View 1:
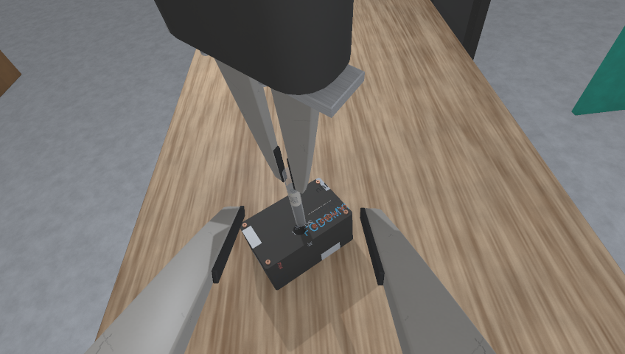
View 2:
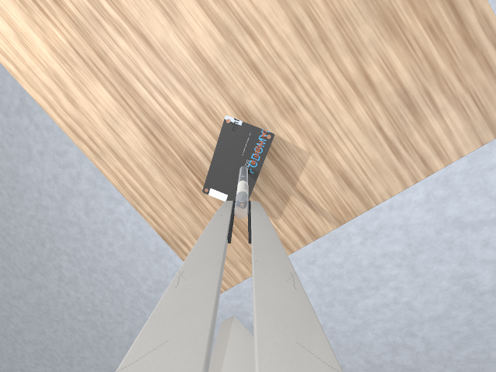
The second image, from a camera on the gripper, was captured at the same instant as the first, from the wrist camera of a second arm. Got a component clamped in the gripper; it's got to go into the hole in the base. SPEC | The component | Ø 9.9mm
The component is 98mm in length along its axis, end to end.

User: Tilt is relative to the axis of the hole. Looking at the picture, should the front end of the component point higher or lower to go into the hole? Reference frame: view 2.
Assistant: lower
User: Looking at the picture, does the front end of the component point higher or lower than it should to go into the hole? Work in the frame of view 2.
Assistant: higher
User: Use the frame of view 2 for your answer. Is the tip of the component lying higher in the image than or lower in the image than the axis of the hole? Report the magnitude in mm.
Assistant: 4 mm higher
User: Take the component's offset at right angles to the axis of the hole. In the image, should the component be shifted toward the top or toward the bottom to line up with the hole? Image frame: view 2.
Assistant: Toward the bottom
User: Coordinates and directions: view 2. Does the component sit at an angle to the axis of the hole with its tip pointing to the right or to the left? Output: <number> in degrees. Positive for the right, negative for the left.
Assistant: -8.3
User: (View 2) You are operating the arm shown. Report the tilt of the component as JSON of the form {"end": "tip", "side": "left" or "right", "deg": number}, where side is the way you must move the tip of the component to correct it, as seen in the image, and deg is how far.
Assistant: {"end": "tip", "side": "right", "deg": 8.3}
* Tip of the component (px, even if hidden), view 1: (300, 222)
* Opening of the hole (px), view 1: (299, 229)
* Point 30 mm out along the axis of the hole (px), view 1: (295, 212)
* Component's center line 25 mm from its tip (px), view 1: (298, 212)
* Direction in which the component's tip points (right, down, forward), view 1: [0.06, 0.49, 0.87]
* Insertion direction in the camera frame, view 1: [0.11, 0.64, 0.76]
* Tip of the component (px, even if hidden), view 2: (243, 169)
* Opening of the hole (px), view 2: (244, 171)
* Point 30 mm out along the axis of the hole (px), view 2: (240, 176)
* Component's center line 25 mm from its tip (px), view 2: (243, 176)
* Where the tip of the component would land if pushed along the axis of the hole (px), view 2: (245, 168)
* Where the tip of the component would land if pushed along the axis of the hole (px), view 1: (302, 226)
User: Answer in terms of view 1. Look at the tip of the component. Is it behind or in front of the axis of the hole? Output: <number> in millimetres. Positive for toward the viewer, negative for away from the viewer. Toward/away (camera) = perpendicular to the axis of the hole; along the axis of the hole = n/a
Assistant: -2
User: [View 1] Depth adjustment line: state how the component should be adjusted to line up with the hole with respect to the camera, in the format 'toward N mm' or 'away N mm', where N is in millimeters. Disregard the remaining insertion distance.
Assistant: toward 2 mm
